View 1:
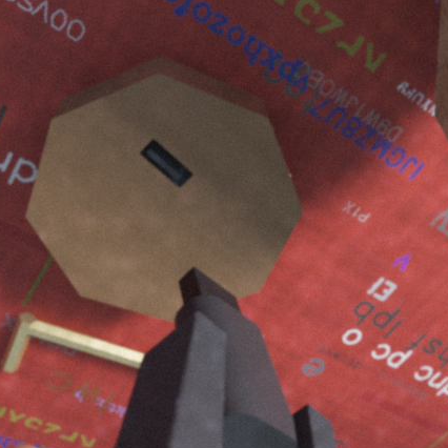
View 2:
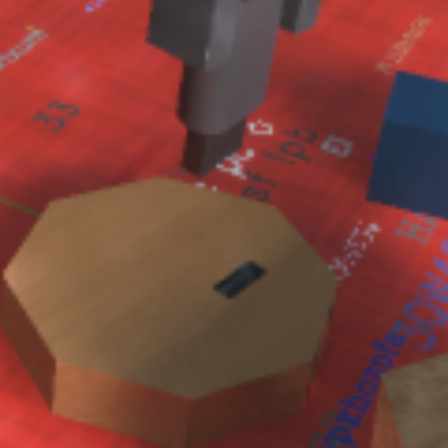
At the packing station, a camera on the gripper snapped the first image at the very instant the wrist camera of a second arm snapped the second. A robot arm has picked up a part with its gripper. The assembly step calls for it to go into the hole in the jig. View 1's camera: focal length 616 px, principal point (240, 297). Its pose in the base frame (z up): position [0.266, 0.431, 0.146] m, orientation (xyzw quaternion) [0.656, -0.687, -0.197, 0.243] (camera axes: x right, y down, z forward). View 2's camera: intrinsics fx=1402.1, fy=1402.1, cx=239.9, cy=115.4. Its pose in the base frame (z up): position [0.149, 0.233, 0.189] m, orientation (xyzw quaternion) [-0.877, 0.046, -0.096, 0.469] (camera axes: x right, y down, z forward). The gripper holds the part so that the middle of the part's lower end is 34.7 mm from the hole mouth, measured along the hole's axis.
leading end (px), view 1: (207, 289)
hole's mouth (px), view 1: (166, 163)
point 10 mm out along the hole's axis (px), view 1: (165, 183)
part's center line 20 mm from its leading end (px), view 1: (227, 357)
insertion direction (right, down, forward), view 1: [-0.07, -0.59, 0.80]
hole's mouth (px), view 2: (240, 279)
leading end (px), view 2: (211, 158)
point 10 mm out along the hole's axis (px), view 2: (246, 239)
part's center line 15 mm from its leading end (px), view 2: (222, 93)
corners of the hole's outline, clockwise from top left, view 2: (210, 288), (249, 259), (269, 271), (230, 300)
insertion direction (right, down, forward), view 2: [-0.13, 0.83, 0.54]
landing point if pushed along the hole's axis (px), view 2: (190, 306)
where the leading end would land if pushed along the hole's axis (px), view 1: (203, 205)
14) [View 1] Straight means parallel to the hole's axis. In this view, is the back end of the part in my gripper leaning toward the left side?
No
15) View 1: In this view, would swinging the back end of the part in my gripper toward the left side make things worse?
No
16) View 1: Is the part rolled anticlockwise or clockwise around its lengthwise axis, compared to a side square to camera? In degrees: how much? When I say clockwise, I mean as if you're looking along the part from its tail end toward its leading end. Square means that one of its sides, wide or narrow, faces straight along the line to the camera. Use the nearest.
anticlockwise, 33 degrees
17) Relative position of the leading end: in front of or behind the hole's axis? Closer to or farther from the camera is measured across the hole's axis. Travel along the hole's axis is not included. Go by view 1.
behind
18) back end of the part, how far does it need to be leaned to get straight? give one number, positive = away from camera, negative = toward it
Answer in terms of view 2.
+7°
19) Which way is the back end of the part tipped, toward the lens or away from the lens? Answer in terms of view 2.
Toward the lens
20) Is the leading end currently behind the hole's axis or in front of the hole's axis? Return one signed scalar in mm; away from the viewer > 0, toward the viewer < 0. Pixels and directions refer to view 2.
-10.2
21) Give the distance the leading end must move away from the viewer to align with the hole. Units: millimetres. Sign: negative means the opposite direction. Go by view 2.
+10.2
